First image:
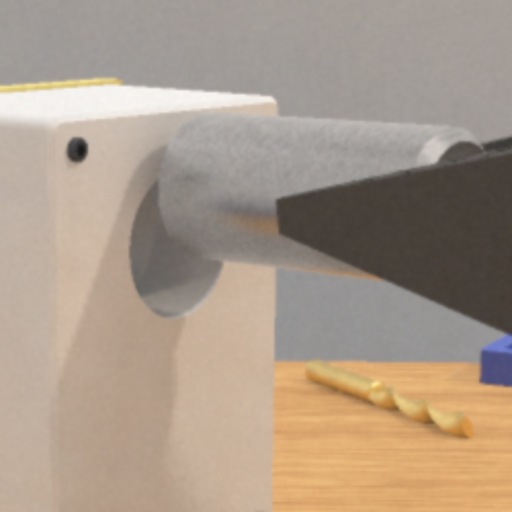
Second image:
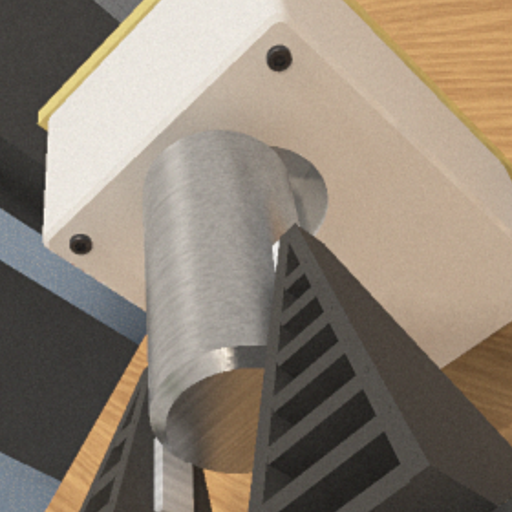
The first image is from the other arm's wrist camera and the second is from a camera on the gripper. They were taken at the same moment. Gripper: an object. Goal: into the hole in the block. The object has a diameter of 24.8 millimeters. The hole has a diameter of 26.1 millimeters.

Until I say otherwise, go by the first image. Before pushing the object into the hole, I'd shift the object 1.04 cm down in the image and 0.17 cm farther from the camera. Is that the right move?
Yes. It's already straight, so go ahead.
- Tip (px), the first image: (198, 184)
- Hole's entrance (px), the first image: (179, 243)
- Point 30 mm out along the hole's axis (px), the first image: (318, 263)
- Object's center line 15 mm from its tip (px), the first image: (266, 191)
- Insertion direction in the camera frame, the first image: [-0.76, -0.15, 0.63]
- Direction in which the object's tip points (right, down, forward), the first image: [-0.76, -0.13, 0.64]
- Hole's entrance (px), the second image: (255, 208)
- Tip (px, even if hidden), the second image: (215, 188)
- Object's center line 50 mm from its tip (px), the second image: (242, 406)
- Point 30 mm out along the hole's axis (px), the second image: (277, 324)
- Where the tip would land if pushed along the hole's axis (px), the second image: (213, 174)
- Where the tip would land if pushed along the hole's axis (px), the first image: (180, 182)

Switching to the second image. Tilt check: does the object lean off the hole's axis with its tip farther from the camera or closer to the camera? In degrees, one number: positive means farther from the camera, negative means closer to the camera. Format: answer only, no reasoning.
0
